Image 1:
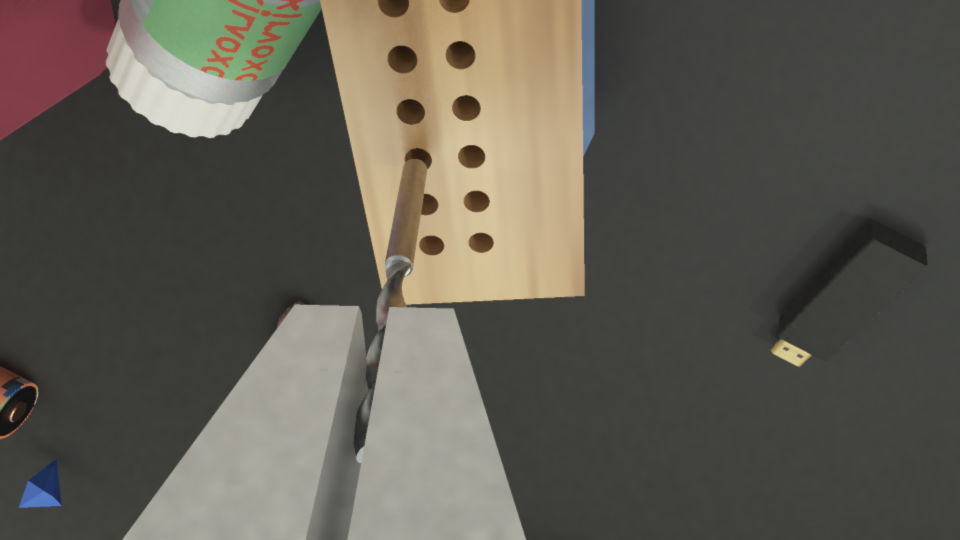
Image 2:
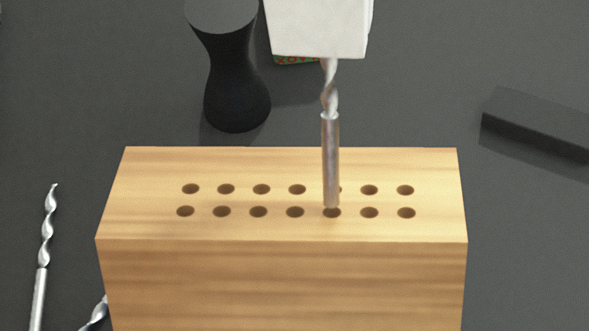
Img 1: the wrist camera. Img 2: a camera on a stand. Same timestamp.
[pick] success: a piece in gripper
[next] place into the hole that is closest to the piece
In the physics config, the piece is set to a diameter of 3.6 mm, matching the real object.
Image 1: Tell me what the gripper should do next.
It's lined up and straight, so push it straight in.
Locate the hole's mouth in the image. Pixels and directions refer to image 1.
[418, 160]
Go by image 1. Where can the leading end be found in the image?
[415, 168]
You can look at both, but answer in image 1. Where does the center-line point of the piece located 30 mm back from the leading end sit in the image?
[392, 302]
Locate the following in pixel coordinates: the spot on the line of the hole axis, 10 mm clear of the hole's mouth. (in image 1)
[412, 197]
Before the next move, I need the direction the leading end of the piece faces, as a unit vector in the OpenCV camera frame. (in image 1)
[0.03, -0.63, 0.78]
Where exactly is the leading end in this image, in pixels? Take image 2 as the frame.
[331, 204]
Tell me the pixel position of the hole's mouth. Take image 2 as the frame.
[332, 212]
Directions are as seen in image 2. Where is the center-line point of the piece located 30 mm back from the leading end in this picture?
[329, 85]
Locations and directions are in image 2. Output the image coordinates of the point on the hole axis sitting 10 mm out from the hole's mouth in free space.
[331, 175]
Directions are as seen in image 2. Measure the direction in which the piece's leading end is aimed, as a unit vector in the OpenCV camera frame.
[0.04, 0.81, 0.59]
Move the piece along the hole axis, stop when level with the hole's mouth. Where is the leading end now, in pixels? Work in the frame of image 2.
[331, 212]
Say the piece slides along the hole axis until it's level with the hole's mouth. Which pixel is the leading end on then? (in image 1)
[416, 159]
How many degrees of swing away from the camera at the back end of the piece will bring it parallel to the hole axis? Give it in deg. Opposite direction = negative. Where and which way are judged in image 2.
0
